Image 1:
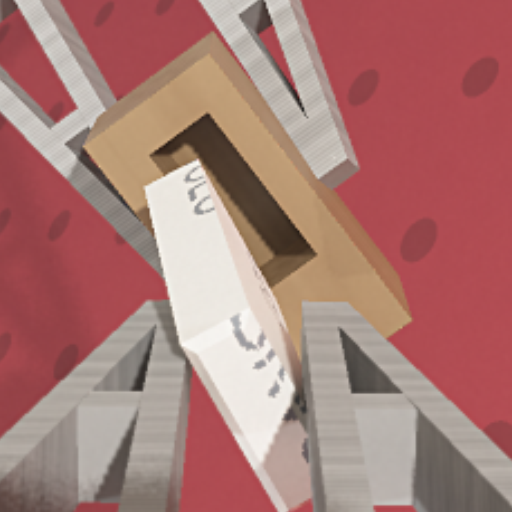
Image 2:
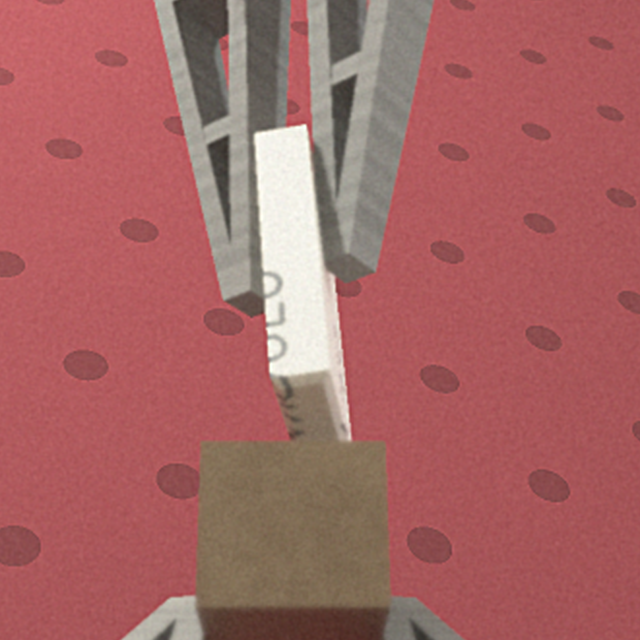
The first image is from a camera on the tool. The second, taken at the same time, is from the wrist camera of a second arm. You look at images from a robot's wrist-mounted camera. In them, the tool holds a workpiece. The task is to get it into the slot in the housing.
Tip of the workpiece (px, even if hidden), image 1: (210, 240)
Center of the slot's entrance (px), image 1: (233, 205)
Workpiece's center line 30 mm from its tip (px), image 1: (253, 376)
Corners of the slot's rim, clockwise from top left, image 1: (148, 155), (208, 112), (317, 255), (258, 297)
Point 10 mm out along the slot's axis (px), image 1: (232, 231)
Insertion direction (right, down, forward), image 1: [0.01, -0.15, 0.99]
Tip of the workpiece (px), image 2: (314, 427)
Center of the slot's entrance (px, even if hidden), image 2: (287, 495)
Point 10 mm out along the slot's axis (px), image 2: (287, 408)
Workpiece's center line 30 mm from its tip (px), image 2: (296, 220)
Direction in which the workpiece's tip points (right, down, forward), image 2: [0.06, 0.82, -0.57]
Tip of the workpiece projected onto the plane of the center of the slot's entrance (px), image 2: (315, 495)
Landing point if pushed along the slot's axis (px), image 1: (212, 220)
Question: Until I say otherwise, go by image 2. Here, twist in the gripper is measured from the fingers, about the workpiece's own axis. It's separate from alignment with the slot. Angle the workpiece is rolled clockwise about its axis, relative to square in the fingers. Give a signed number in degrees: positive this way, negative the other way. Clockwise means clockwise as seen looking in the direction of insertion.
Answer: -27
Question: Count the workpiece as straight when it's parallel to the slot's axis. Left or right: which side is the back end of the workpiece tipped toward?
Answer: Left
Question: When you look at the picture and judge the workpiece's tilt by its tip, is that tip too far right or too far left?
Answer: The tip is too far right.
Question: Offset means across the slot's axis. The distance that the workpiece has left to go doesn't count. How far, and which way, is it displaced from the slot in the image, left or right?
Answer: 3 mm right
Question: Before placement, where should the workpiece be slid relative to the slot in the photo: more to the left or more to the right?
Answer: It should be slid more to the left.
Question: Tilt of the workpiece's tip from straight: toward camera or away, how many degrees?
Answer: Toward, 10°
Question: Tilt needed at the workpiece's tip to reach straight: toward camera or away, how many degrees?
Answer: Away, 10°
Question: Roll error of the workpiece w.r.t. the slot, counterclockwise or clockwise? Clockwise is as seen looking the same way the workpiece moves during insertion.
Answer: Clockwise
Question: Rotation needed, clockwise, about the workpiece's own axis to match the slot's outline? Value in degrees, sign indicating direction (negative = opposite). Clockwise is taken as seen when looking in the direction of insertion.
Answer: -10
